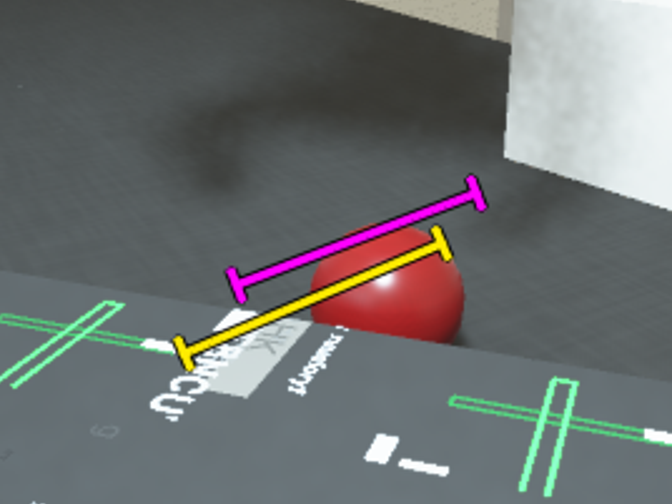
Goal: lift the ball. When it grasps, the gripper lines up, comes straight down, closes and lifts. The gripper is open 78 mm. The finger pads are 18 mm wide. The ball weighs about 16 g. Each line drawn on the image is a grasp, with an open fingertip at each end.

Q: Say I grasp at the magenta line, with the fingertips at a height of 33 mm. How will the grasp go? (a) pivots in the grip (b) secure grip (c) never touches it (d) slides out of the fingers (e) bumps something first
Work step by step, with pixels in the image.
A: Open fingertips: (236, 285) and (476, 193)
Way in: clear.
The fingers overlap it by 4 mm from their tips.
They meet a corner or a slope.
That's too steep for friction to hold.
Answer: d
